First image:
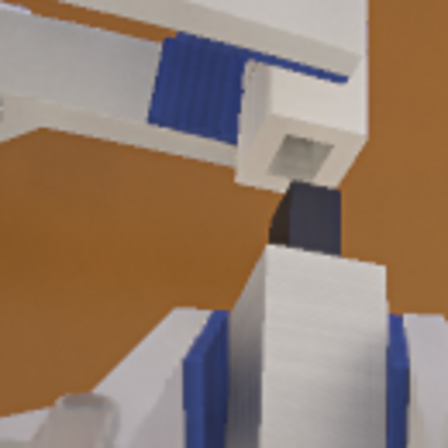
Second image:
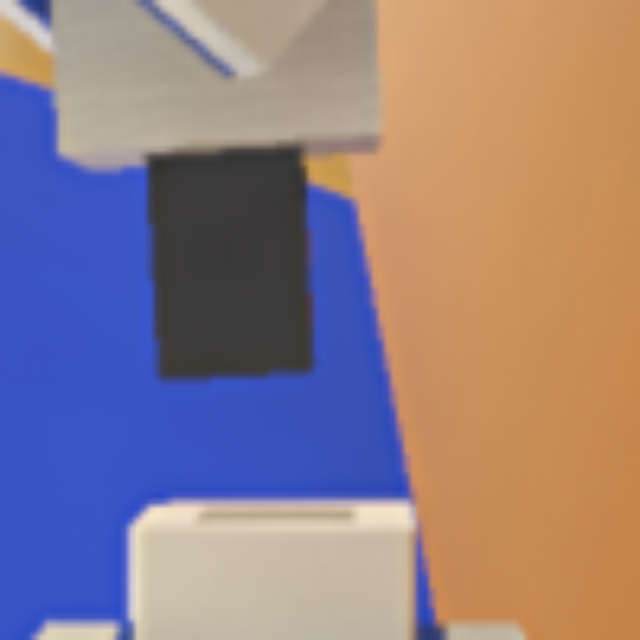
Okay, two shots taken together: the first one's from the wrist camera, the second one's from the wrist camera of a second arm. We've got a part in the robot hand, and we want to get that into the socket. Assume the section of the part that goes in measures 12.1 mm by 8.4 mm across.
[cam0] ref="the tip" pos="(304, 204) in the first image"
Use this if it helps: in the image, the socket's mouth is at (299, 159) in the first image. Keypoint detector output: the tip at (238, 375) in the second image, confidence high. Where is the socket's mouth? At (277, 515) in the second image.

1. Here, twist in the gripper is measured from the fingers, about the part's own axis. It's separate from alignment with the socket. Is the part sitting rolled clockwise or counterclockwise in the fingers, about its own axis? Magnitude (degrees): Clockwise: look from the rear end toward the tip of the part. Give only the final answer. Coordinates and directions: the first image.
Clockwise, 19°
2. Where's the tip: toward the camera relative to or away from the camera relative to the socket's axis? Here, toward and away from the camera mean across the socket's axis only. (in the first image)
Toward
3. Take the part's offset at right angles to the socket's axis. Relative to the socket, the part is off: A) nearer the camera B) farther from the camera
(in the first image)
A
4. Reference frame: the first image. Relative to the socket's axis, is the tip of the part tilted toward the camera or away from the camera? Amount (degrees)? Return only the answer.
Away, 3°
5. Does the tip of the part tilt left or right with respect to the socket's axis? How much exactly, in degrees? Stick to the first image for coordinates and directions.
Left, 1°
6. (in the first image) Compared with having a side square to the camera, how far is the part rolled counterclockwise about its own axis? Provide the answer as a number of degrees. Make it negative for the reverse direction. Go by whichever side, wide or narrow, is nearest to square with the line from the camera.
-17
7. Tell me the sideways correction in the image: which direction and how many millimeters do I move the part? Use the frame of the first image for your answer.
Left, 1 mm
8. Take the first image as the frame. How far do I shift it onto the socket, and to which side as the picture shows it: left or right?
1 mm to the left
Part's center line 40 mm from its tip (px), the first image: (300, 424)
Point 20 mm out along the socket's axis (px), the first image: (295, 258)
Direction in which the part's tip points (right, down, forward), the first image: [0.00, -0.89, 0.45]
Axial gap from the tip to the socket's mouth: 11 mm
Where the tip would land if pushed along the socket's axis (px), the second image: (239, 514)
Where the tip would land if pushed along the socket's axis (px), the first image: (306, 150)
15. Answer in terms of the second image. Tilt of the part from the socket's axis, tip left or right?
Right
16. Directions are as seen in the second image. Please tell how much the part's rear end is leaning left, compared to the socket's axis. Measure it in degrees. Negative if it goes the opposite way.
3
